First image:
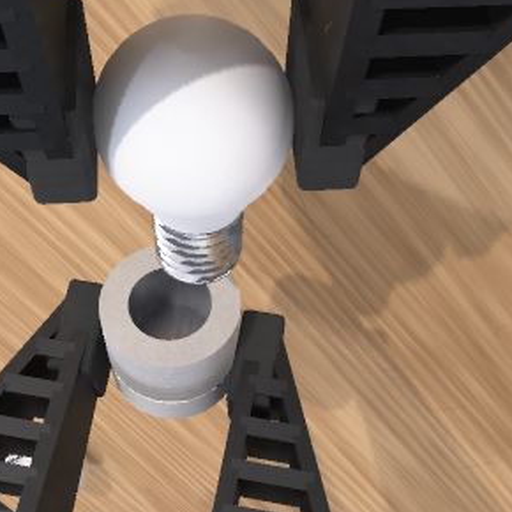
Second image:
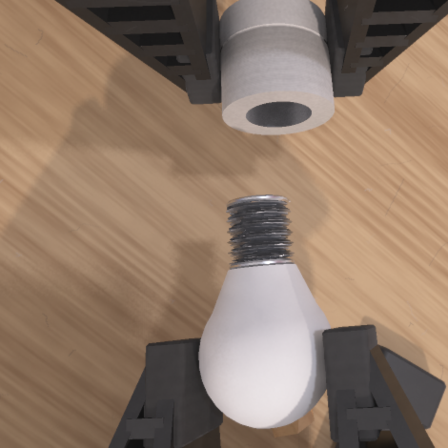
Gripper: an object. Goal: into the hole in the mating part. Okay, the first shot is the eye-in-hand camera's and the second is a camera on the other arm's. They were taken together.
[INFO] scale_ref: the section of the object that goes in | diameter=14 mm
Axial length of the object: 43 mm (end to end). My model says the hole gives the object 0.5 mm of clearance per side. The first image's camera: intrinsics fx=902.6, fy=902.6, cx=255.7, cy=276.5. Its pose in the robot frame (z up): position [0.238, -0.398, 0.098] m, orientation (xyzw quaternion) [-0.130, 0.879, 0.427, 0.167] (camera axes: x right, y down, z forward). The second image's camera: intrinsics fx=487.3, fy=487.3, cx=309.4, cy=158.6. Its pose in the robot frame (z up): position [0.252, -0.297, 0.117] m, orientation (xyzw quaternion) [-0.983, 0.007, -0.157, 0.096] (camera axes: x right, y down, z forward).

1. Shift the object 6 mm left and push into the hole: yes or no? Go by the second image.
No. That move goes the wrong way. Tilt the object's rear end 2° towards the camera, pivoting on its leading end. Move the object 6 mm right. Then slide it straight in.
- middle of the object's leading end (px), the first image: (199, 250)
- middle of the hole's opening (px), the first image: (170, 302)
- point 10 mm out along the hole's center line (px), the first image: (167, 274)
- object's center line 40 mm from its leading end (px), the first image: (191, 64)
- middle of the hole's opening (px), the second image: (278, 115)
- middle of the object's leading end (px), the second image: (258, 200)
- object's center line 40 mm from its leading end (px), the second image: (271, 405)
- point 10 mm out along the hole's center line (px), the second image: (281, 157)
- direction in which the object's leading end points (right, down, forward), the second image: [-0.09, -0.96, 0.26]
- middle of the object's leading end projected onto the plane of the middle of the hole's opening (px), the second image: (253, 116)
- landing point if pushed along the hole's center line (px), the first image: (201, 309)
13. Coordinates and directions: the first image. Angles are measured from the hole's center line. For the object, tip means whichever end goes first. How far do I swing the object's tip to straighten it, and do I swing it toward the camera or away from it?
2°, away from the camera
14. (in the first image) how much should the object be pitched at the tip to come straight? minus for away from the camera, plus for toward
-2°
